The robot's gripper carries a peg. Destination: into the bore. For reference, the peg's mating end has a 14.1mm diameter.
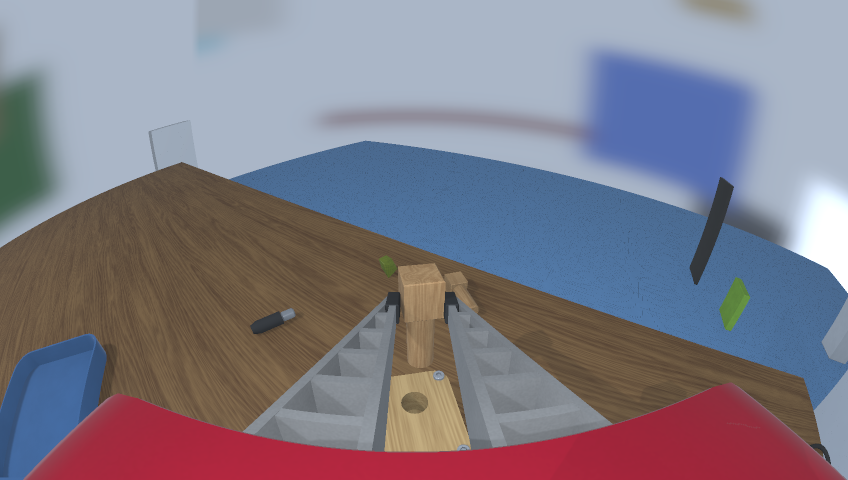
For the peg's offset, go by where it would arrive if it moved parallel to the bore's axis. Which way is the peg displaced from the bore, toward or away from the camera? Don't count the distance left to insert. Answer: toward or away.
away
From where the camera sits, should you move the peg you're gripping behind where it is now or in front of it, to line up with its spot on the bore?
In front
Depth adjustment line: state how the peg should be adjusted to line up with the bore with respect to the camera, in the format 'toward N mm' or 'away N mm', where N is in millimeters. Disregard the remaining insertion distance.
toward 10.1 mm
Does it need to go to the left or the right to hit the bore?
left
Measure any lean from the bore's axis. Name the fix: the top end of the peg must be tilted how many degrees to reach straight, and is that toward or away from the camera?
5.3 degrees toward the camera
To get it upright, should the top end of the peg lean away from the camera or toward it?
toward
